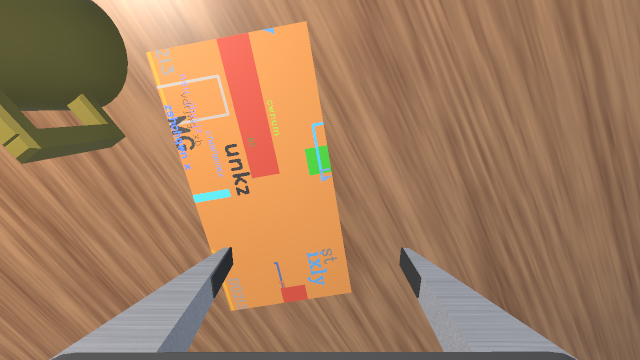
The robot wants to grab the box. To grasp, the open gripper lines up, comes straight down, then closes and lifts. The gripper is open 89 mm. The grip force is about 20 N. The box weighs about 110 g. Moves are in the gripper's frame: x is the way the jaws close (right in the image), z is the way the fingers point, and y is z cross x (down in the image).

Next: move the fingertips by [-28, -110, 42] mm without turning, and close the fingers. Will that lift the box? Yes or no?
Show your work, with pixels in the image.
Open fingertips: [191, 44] and [346, 46]
Their height above the table: 11 mm
Way in: clear.
The fingers overlap it by 28 mm from their tips.
They meet a corner or a slope.
That's too steep for friction to hold.
Answer: No

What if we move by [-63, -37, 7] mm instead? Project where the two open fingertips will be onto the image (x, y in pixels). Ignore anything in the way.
[108, 184] and [281, 185]

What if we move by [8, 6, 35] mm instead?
[261, 234] and [393, 235]

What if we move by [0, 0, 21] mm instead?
[243, 236] and [389, 236]

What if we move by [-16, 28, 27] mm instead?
[224, 270] and [358, 271]

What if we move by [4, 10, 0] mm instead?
[241, 271] and [405, 271]

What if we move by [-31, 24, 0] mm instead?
[179, 293] and [340, 293]
